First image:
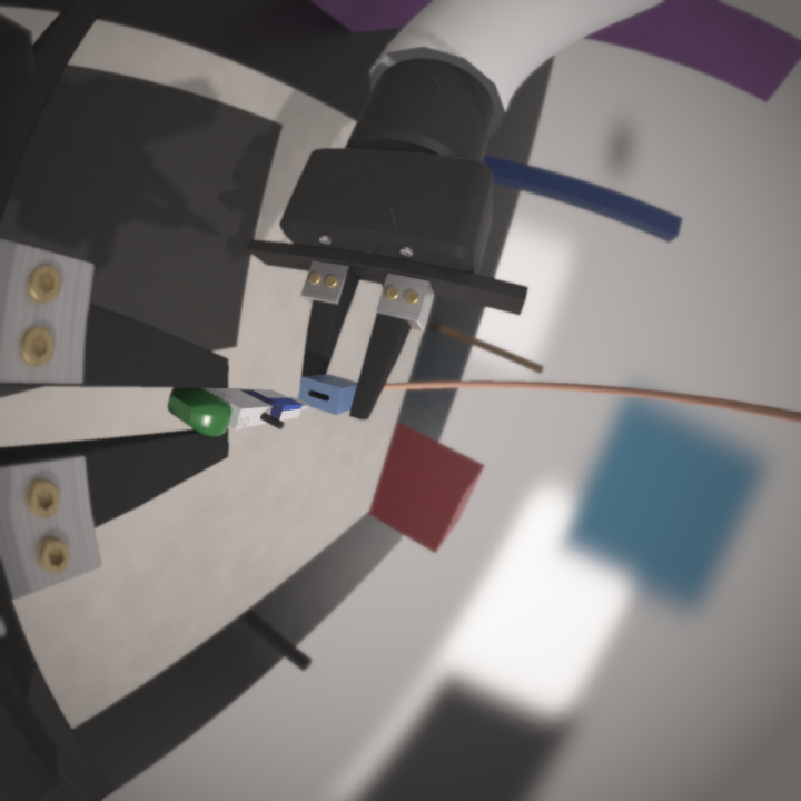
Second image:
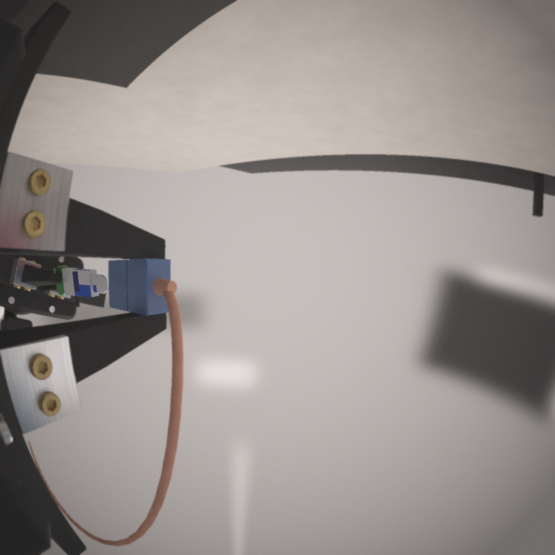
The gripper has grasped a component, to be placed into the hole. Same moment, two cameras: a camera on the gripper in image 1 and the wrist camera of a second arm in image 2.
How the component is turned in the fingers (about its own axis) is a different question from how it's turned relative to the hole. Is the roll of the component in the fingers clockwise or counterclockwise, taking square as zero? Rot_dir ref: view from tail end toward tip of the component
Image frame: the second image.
Clockwise

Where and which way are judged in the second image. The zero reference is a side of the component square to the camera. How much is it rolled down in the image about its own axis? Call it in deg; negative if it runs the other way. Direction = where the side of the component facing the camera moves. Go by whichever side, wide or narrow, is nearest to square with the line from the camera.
12

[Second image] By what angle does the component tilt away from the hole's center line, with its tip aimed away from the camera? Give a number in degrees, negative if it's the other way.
5

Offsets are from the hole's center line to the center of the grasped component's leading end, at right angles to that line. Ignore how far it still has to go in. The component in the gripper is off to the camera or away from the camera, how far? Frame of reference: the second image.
Away from the camera, 1.0 mm.

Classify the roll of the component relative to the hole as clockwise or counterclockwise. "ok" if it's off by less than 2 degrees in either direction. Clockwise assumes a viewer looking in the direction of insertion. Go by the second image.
Clockwise

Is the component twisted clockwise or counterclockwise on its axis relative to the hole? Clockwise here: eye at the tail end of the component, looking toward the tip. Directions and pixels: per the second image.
Clockwise
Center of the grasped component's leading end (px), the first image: (303, 402)
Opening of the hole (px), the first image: (318, 395)
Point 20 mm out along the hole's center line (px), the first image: (290, 401)
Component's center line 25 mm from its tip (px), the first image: (261, 404)
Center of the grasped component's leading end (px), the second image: (107, 284)
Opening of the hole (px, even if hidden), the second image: (120, 283)
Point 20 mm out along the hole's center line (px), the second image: (97, 281)
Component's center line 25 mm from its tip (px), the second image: (81, 282)
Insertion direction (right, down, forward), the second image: [0.89, 0.00, -0.45]
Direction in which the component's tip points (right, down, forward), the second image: [0.93, 0.00, -0.38]
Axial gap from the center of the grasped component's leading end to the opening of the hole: 12.6 mm
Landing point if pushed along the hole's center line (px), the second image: (122, 285)
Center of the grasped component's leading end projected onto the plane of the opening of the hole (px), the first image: (320, 398)

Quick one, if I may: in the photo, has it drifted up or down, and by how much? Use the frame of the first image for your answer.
Down, 1.2 mm

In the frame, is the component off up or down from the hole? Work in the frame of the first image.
down
